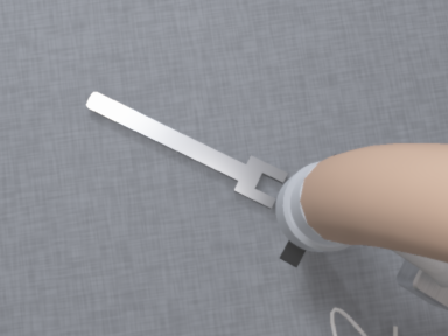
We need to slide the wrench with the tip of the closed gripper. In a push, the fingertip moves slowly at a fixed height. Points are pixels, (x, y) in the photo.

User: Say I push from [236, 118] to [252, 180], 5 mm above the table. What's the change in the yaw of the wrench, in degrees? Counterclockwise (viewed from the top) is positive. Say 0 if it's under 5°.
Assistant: -10
